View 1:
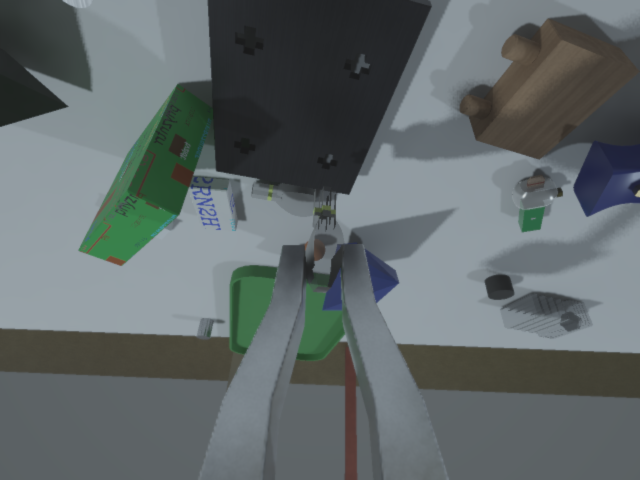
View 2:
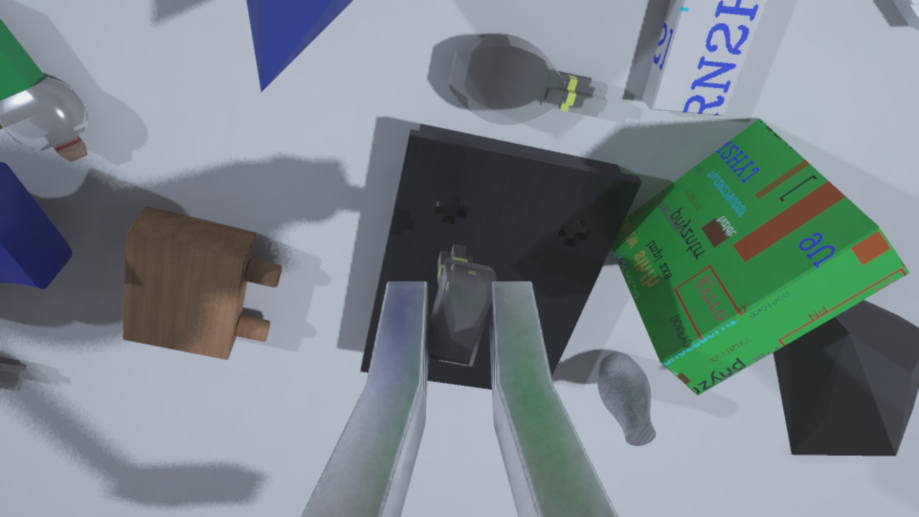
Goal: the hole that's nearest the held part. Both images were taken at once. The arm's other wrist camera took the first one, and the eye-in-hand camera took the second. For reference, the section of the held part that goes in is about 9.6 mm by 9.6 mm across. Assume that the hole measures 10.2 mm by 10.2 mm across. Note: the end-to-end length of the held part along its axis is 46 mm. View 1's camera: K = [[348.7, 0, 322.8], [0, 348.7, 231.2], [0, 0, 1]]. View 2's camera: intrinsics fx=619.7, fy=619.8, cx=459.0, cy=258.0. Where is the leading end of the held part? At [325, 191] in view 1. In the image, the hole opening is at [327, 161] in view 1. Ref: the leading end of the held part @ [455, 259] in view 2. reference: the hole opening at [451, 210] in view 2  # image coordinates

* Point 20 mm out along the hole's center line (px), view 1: [326, 192]
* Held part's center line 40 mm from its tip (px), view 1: [322, 275]
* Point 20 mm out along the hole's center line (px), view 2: [454, 245]
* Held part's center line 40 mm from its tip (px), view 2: [461, 331]
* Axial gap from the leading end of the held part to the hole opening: 22.3 mm
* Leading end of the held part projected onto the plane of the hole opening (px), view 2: [452, 218]
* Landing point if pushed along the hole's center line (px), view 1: [326, 157]
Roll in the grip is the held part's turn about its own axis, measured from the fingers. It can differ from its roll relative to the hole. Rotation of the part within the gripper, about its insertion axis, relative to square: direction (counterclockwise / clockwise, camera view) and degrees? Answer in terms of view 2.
clockwise, 13.8°
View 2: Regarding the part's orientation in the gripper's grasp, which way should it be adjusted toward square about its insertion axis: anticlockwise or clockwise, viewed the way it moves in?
Anticlockwise
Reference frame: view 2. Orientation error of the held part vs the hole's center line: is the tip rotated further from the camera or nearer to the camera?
Further
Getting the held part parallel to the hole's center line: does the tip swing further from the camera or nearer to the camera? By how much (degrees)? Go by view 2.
Nearer, 11.1°
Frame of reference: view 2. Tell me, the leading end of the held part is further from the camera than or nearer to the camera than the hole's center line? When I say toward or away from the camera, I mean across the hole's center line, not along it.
Further
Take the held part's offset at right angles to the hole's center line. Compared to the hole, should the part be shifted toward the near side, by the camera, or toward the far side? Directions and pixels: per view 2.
Toward the near side, 3.1 mm.
